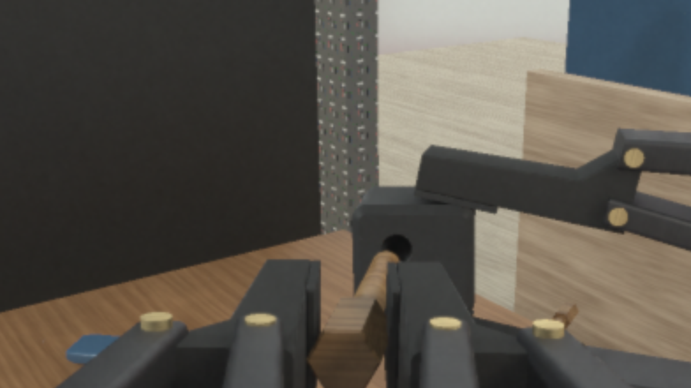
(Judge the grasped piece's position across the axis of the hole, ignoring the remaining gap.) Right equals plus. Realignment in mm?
1.3 mm
